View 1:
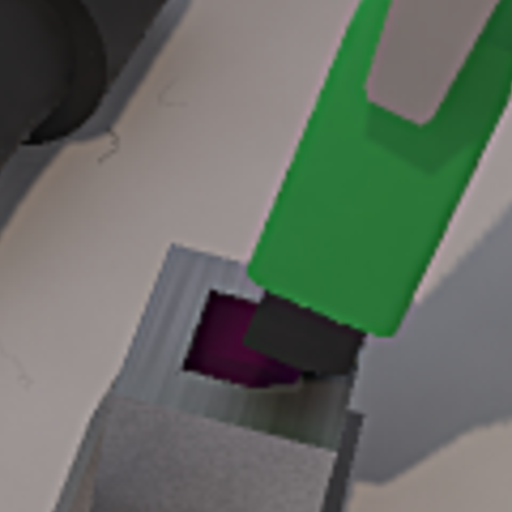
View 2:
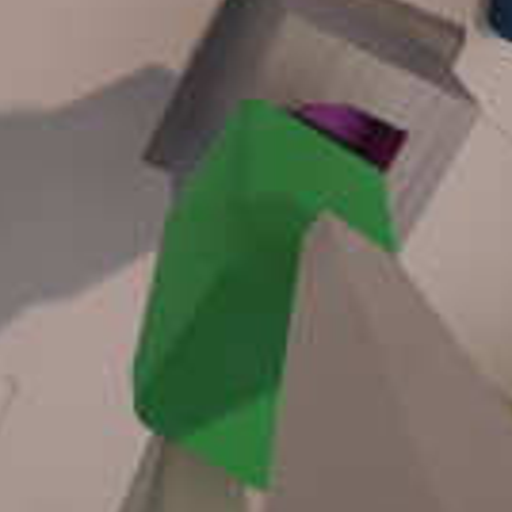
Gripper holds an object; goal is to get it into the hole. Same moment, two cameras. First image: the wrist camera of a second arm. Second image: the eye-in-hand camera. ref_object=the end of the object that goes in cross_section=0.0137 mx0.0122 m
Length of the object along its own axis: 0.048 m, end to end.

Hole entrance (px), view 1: (250, 343)
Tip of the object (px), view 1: (306, 331)
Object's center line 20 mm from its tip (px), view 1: (365, 198)
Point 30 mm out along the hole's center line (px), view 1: (298, 133)
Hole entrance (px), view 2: (329, 164)
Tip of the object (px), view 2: (276, 168)
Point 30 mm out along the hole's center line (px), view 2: (381, 286)
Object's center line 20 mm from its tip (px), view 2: (273, 241)
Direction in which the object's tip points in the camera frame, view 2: [0.03, -0.23, 0.97]
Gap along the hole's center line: 1.7 mm
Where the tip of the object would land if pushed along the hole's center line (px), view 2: (274, 162)
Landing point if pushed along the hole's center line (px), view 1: (303, 342)
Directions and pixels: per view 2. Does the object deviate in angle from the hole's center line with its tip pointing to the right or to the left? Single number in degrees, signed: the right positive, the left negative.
7
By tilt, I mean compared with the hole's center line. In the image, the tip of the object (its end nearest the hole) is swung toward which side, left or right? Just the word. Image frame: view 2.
right
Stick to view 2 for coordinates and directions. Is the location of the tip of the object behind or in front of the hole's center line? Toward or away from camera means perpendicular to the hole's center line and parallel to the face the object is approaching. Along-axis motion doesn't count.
In front
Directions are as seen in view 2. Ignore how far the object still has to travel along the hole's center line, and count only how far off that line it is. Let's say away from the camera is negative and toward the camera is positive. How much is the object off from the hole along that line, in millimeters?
+2.6 mm
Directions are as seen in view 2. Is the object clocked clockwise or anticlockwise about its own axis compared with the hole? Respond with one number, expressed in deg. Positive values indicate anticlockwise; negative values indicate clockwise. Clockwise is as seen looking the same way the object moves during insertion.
-4
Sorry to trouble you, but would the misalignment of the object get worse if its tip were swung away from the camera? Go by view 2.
Yes
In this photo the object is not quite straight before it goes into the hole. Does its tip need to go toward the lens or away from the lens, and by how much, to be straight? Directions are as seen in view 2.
Toward the lens, 4°
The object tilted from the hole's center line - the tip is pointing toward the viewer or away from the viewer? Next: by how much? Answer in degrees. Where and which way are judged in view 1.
Toward, 2°
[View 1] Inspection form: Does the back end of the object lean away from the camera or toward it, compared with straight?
The back end leans 2° away from the camera.
